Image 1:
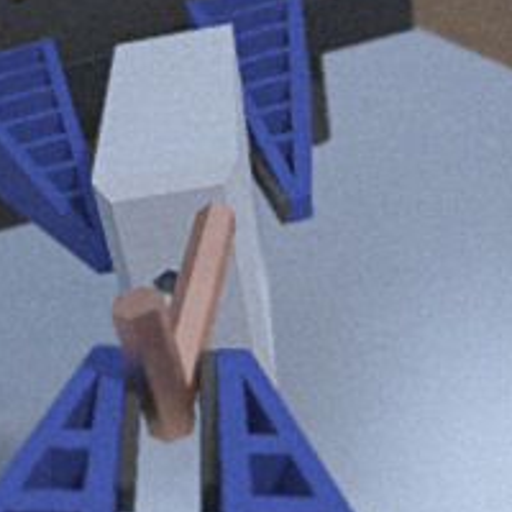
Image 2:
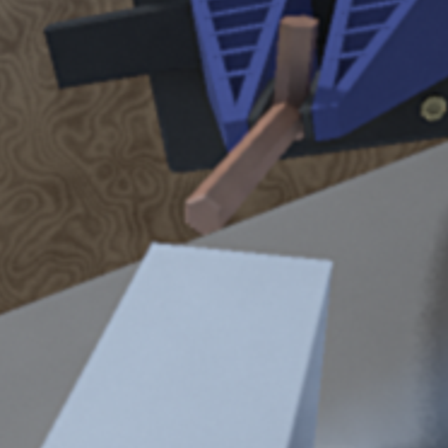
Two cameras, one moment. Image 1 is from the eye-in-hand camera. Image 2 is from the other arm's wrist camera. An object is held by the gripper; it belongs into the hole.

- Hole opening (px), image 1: [172, 287]
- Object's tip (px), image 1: [217, 217]
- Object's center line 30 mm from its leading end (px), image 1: [177, 367]
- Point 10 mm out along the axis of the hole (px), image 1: [170, 327]
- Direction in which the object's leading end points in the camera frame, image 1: [0.18, -0.65, 0.74]
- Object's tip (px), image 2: [202, 216]
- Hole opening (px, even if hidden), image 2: [256, 373]
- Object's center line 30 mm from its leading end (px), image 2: [277, 130]
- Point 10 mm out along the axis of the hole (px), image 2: [269, 331]
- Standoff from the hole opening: 0.9 cm
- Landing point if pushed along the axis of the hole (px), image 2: [185, 252]
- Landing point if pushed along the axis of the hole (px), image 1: [216, 182]
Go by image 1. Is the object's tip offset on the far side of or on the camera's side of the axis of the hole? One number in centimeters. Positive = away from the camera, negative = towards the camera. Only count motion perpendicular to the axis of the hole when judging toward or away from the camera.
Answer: -1.6
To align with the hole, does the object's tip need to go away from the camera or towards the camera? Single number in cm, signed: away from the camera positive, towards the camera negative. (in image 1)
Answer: 1.6
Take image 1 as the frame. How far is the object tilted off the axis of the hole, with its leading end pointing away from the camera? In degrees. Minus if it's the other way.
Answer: -2
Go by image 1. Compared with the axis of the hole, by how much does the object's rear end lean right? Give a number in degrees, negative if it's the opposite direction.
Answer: -8
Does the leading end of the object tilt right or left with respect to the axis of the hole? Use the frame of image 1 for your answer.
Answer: Right
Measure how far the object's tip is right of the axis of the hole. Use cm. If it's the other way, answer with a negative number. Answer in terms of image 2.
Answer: -1.3
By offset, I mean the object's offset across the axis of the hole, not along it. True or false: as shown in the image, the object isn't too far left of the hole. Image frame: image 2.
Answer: False
